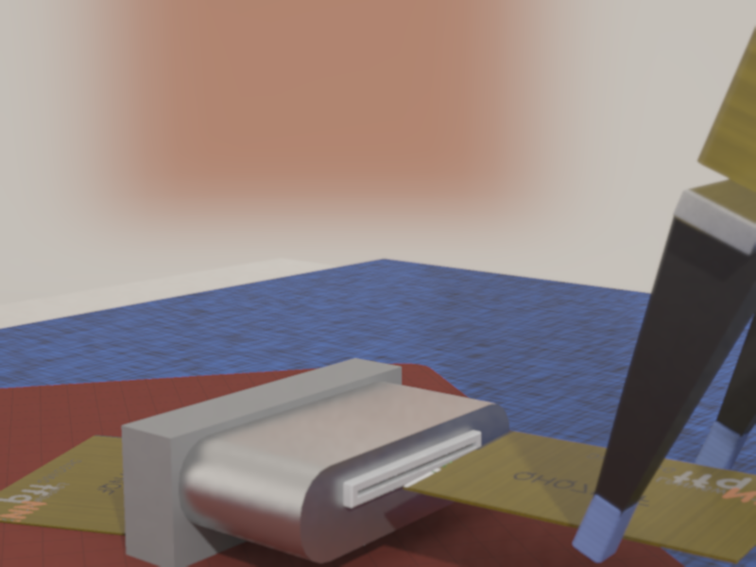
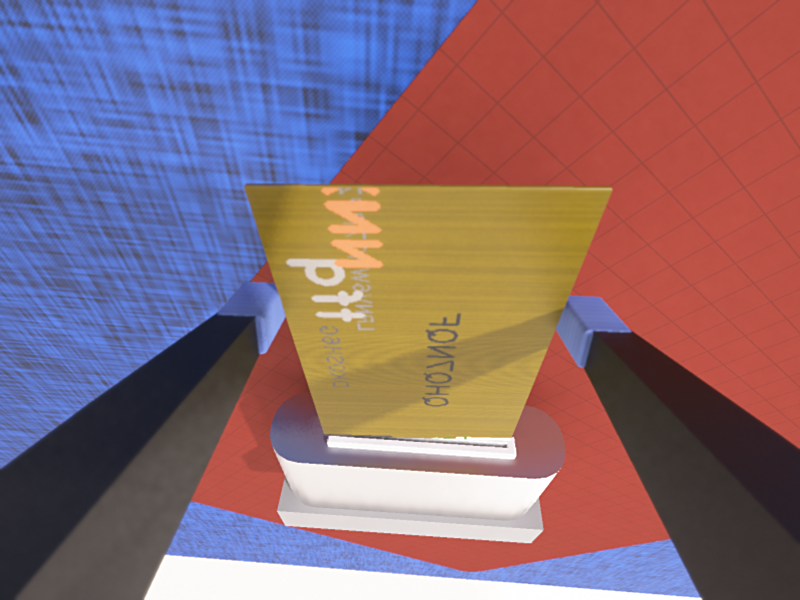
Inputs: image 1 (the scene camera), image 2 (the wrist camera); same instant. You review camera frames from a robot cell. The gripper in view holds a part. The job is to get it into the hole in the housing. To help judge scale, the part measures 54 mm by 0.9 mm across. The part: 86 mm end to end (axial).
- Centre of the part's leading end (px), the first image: [460, 458]
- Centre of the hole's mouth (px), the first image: [421, 467]
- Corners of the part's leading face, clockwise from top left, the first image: [405, 484], [508, 431], [508, 434], [405, 487]
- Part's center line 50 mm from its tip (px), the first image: [633, 492]
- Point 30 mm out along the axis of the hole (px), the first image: [515, 490]
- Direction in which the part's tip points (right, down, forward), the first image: [-0.81, -0.09, 0.58]
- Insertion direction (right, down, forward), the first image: [-0.79, -0.11, 0.61]
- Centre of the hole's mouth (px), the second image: [421, 439]
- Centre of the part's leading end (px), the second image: [416, 436]
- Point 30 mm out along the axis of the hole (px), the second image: [428, 391]
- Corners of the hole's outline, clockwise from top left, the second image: [340, 432], [503, 443], [504, 447], [339, 435]
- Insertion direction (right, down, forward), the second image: [-0.03, 0.67, 0.75]
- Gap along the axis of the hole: 11.4 mm
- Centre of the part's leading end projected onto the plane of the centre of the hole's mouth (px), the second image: [414, 452]
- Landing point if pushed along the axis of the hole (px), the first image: [425, 450]
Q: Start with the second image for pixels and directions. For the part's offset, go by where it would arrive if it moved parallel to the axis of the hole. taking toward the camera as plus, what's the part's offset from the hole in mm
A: +4.7 mm
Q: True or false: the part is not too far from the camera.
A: True
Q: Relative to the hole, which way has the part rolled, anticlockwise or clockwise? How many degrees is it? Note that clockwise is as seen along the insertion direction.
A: Anticlockwise, 1°
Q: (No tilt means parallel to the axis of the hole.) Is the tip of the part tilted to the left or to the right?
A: The tip is tilted to the right.
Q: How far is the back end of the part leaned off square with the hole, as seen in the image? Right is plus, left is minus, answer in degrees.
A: -2°
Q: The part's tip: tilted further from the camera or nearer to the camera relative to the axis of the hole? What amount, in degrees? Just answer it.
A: Further, 1°
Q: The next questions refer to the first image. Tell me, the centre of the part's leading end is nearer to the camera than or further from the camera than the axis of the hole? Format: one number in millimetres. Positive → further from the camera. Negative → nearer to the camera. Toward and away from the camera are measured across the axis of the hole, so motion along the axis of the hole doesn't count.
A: +0.2
